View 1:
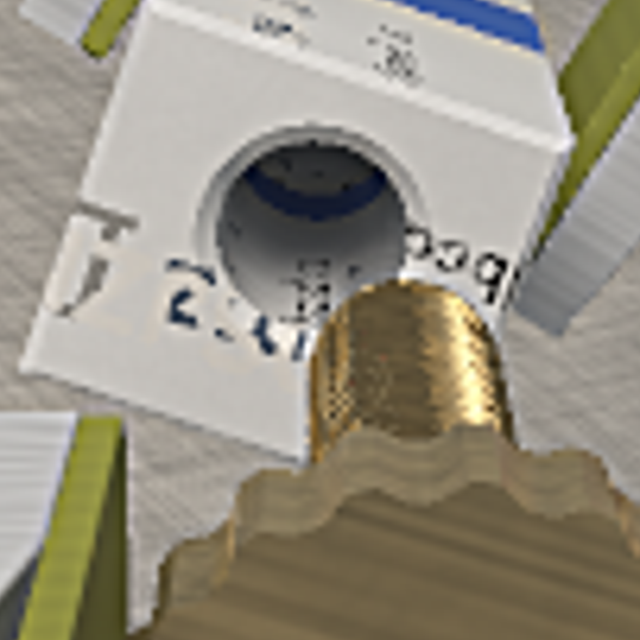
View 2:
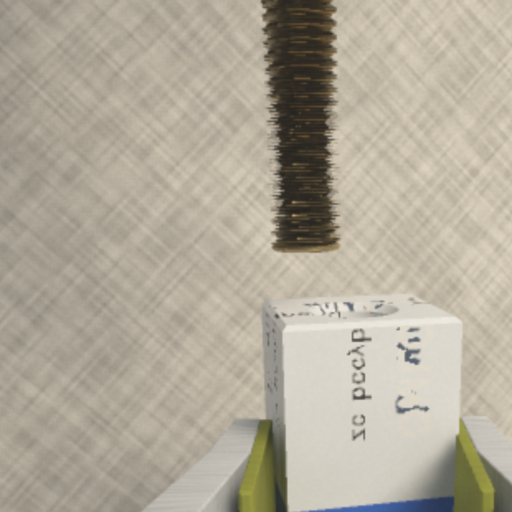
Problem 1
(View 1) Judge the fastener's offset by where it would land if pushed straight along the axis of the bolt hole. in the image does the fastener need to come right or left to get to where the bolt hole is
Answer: left
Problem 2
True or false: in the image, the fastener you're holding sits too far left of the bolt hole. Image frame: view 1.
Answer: False
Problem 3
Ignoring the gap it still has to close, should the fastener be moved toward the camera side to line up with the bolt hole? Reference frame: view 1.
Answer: Yes
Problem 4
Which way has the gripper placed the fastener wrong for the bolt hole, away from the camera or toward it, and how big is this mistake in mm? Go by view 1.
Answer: Away from the camera, 5.6 mm.
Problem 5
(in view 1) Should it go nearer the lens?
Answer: Yes
